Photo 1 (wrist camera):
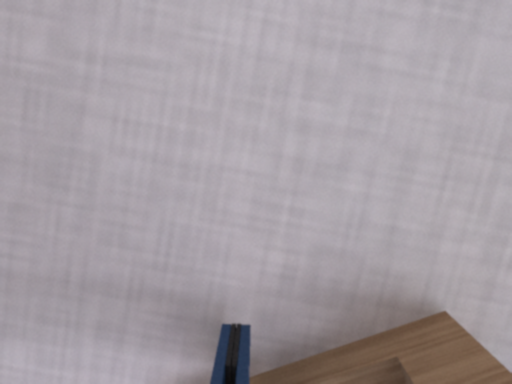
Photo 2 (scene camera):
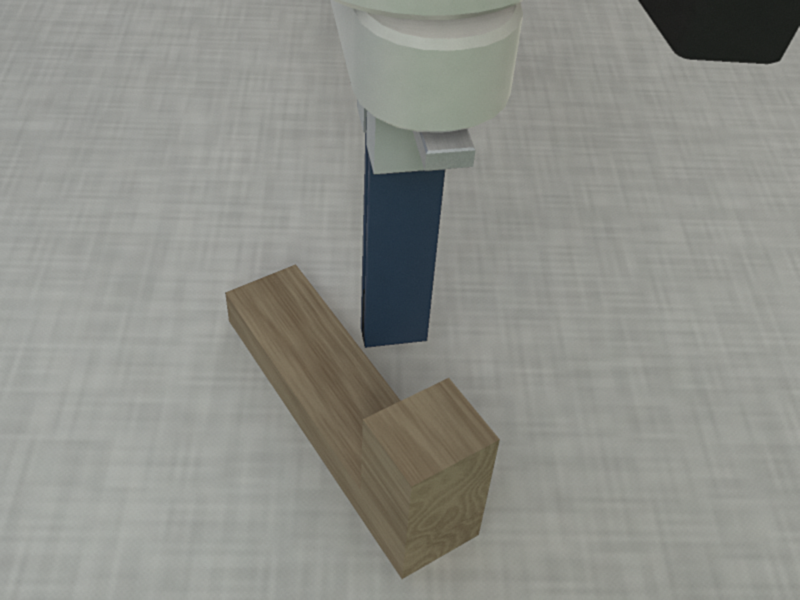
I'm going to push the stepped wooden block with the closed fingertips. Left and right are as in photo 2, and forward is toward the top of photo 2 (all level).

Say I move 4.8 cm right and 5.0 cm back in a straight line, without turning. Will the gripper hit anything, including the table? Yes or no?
No
